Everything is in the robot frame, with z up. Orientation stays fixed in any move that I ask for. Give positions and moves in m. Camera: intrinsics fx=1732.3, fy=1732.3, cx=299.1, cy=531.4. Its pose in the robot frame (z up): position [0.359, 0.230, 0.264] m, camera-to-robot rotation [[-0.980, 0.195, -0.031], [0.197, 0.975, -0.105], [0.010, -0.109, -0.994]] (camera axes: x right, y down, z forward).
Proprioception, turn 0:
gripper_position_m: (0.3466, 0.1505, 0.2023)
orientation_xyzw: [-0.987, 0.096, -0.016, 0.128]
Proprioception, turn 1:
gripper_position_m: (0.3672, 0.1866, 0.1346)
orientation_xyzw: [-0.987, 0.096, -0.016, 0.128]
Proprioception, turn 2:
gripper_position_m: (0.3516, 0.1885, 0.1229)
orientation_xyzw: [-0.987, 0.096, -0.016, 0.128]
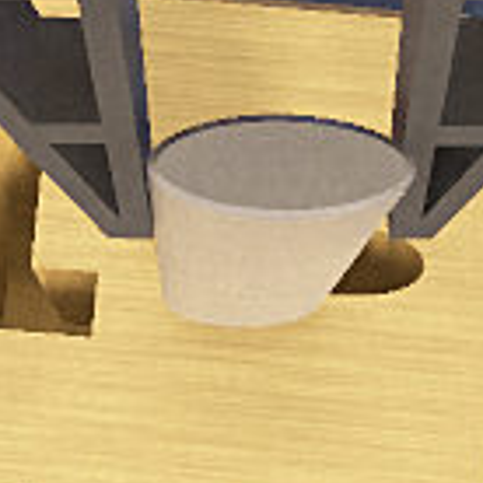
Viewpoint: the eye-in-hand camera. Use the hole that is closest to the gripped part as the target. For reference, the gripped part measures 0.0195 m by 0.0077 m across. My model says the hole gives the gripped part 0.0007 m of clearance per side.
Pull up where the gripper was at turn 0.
(0.3466, 0.1505, 0.2023)

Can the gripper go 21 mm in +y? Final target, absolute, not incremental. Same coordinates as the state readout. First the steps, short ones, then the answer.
Now at (0.3516, 0.1885, 0.1229)
Move by (0.0000, 0.0210, 0.0000)
x: 0.3516 + 0.0000 = 0.3516
y: 0.1885 + 0.0210 = 0.2095
z: 0.1229 + 0.0000 = 0.1229
Answer: (0.3516, 0.2095, 0.1229)

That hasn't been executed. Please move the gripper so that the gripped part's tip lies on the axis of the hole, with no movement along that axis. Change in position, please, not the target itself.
(-0.0126, -0.0029, 0.0000)
